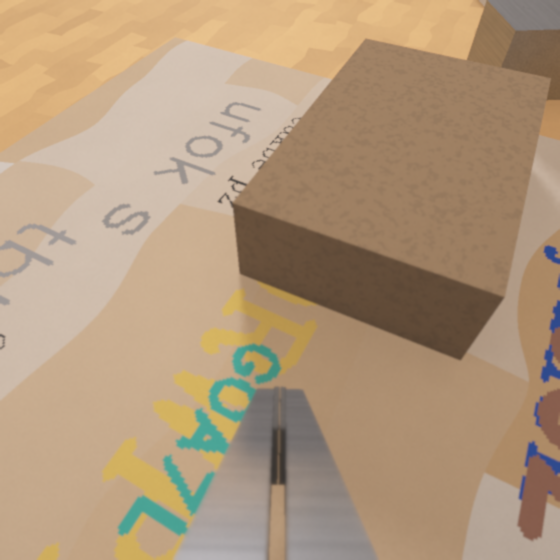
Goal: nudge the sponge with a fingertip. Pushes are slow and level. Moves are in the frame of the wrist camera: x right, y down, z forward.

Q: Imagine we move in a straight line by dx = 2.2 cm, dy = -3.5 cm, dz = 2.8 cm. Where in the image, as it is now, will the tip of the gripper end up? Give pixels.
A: [358, 257]

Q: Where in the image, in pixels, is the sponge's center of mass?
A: [404, 170]

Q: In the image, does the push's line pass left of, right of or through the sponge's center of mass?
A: Through it

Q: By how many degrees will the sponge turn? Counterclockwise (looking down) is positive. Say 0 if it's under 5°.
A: 0

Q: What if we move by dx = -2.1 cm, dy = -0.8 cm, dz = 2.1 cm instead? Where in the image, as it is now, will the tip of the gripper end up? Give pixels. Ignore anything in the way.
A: [200, 358]

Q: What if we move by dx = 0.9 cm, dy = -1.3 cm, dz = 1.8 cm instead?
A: [316, 341]

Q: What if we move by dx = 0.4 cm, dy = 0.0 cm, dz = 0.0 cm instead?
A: [298, 410]
